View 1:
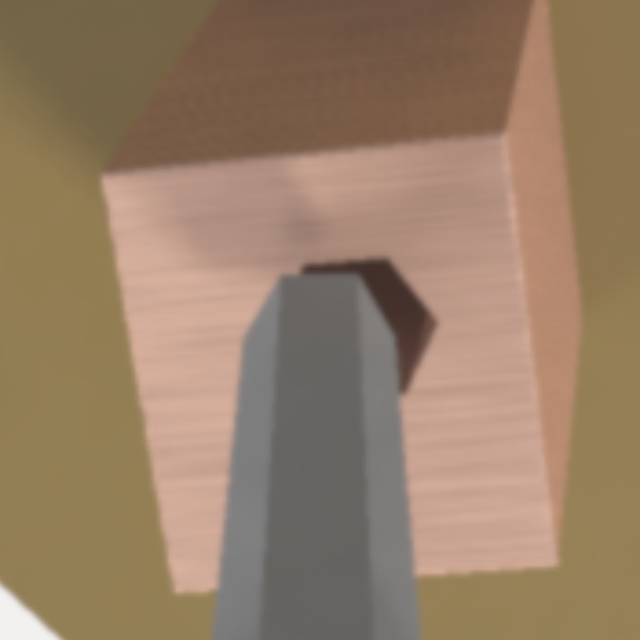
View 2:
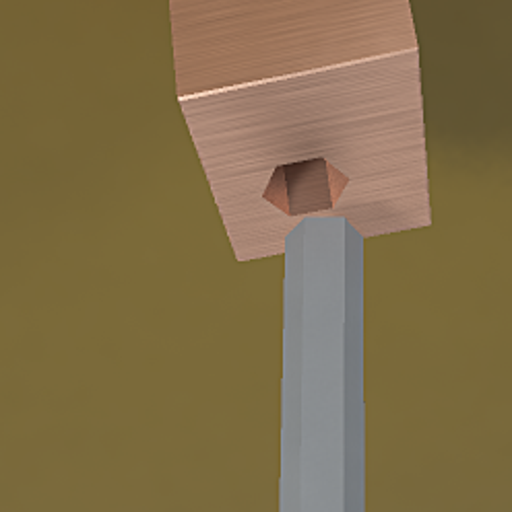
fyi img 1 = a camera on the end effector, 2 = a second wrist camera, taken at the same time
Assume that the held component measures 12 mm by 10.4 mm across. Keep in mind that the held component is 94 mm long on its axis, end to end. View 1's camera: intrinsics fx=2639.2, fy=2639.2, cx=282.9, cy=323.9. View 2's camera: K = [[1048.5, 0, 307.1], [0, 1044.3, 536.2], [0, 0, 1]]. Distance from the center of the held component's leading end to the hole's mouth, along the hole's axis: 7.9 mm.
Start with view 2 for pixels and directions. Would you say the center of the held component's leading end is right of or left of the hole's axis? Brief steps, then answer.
Tip at [324, 237], hole at [305, 187]
Gap along the axis ≈ 7.9 mm
Pushed straight in, it lands at [318, 196]
Its miss has a component of 11.5 px right
Scale that way ≈ 6.4 px/mm
Offset = 11.5 / 6.4 = 1.8 mm
Final answer: Right
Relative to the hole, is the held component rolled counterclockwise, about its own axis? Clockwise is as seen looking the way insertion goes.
No
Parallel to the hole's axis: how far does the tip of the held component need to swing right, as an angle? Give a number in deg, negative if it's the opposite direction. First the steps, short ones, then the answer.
Tip at [324, 237]
30 mm back along its center line: [322, 415]
If it were straight, that would be at [348, 406]
The difference has a component of 26.7 px left
At about 6.89 px/mm, that's 26.7 / 6.89 = 3.9 mm
Its back end leans asin(3.9 / 30) = 7° that way, so its tip points right
Final answer: -7
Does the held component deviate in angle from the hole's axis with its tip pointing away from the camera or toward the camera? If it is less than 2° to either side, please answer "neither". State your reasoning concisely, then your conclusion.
If it were straight, the held component would be seen about 53° from end-on
It's seen about 57° from end-on
Its back end leans 57 - 53 = 4° away from the camera, so its tip points toward the camera
Final answer: Toward
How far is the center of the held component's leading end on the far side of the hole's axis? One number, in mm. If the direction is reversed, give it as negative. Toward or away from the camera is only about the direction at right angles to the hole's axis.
+2.4
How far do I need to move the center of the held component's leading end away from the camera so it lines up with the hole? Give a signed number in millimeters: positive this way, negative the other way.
-2.4
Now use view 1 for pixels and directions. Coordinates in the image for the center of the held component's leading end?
[318, 337]
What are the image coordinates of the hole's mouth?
[354, 329]
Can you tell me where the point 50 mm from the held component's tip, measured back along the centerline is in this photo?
[316, 573]
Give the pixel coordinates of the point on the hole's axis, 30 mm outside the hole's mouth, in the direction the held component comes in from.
[307, 477]
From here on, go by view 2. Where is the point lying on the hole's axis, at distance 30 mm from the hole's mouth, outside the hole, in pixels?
[328, 353]
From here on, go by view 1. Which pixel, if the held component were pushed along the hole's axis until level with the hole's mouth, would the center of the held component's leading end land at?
[330, 303]
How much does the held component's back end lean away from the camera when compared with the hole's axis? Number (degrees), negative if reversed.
-6
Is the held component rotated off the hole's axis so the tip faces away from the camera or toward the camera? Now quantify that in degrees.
Away, 6°
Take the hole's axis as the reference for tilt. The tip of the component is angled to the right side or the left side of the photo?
It is angled to the left side.
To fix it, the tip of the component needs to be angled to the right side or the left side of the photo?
It needs to be angled to the right side.
